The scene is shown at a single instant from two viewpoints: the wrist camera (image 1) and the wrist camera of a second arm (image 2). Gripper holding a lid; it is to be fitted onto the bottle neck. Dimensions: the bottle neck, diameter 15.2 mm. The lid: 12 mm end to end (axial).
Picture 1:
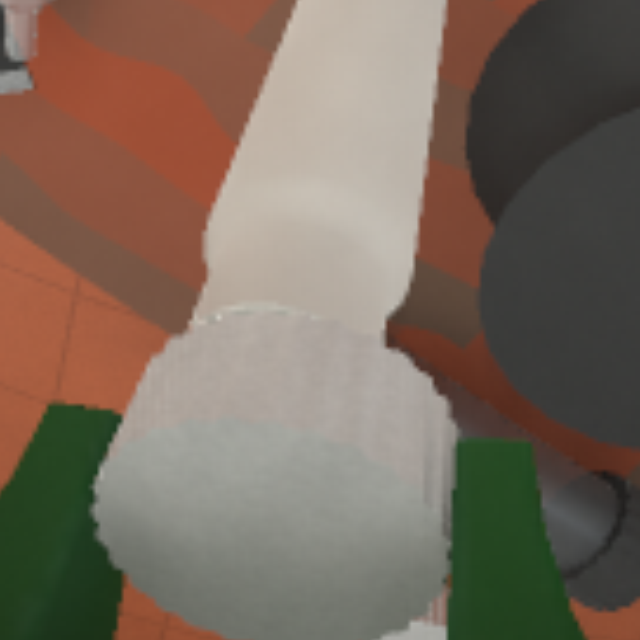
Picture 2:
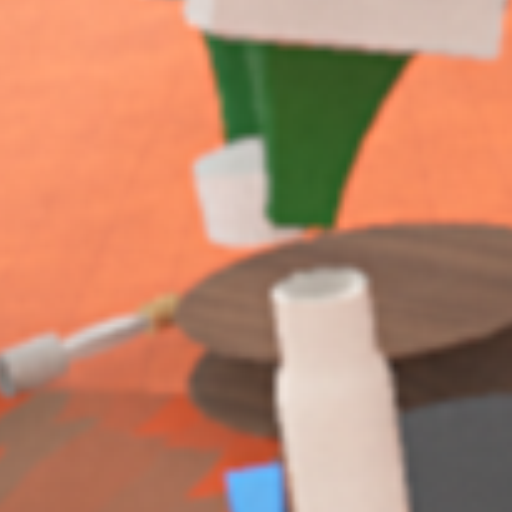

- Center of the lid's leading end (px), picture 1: (295, 434)
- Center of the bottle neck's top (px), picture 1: (276, 378)
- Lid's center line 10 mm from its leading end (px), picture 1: (271, 529)
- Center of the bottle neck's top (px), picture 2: (320, 285)
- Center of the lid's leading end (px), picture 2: (276, 221)
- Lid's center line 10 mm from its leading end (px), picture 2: (263, 162)
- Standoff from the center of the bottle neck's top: 11.2 mm
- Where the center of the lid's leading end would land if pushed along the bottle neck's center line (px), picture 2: (285, 285)
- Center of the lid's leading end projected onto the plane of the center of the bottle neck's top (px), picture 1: (317, 336)
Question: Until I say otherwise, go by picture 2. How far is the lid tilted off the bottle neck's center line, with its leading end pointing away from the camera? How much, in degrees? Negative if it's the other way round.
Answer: 0.8
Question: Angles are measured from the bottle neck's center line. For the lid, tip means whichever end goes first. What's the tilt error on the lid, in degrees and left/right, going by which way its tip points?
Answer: 4.1° right
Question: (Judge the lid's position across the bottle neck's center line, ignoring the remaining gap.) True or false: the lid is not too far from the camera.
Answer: False
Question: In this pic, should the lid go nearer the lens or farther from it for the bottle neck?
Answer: Nearer
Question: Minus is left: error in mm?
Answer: -5.5 mm
